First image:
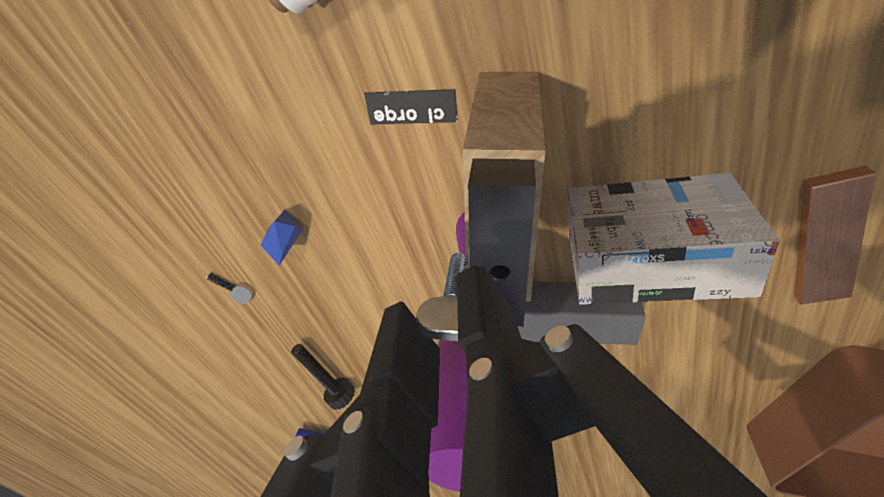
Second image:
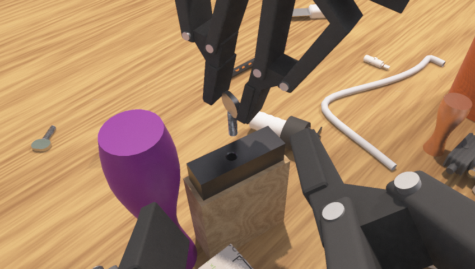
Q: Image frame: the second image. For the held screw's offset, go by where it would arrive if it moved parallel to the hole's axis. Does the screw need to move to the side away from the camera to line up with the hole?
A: No

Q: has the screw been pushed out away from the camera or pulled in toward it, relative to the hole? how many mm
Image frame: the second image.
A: pushed out away from the camera, 16 mm

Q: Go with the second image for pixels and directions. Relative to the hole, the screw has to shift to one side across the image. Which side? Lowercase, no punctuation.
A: left

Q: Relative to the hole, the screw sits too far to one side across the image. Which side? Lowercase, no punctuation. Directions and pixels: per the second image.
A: right

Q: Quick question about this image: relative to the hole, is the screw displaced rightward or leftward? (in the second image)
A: It's displaced rightward.
